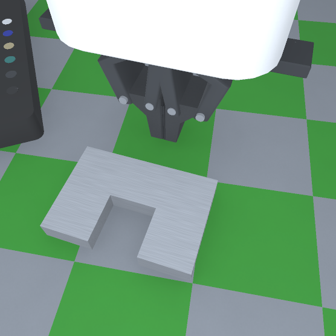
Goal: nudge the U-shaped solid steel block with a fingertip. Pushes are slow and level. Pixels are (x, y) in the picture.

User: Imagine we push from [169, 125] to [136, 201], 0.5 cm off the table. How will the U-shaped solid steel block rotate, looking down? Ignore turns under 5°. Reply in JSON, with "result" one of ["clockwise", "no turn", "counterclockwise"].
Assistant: {"result": "no turn"}
